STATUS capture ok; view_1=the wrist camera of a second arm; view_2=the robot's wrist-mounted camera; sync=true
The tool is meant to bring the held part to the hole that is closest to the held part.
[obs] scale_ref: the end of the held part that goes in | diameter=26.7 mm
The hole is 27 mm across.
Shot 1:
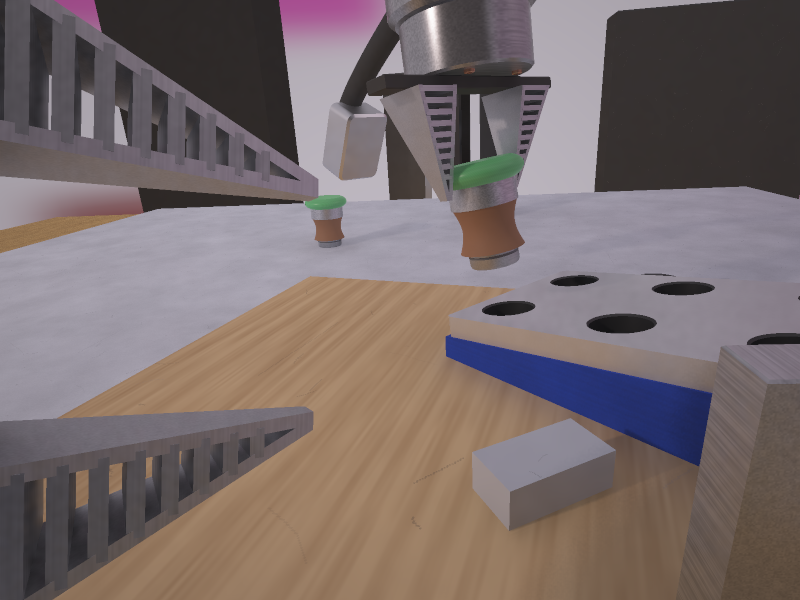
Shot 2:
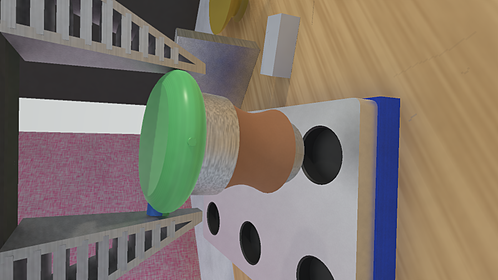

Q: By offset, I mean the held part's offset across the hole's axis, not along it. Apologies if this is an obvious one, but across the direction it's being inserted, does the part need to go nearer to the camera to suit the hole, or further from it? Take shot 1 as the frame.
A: nearer

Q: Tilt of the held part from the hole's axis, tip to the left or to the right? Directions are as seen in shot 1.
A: Right

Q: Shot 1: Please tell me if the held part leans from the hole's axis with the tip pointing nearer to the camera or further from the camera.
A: Further

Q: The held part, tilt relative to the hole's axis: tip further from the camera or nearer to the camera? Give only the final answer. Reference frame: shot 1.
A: Further

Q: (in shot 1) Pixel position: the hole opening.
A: x=508, y=307

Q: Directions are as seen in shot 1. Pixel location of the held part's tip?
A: x=495, y=263

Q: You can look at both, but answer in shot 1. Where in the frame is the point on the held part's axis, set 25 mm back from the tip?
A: x=486, y=218

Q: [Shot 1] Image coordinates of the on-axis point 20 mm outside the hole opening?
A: x=504, y=272

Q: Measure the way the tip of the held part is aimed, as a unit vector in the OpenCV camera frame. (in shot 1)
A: [0.23, 0.94, 0.26]

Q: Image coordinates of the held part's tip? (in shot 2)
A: x=283, y=152

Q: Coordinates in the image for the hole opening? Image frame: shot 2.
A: x=318, y=155

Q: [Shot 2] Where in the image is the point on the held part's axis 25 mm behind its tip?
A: x=232, y=147

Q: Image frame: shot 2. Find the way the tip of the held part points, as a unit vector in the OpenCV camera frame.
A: [0.84, 0.10, 0.54]

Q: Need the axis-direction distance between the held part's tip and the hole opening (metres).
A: 0.0254 m

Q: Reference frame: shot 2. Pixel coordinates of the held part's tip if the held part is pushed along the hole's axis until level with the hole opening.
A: x=325, y=151

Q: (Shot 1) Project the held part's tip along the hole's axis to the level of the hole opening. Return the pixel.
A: x=499, y=307

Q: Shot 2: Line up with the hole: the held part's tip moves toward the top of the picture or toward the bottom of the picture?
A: Down

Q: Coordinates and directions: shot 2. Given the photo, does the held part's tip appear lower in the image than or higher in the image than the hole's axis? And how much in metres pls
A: Higher, 0.0015 m
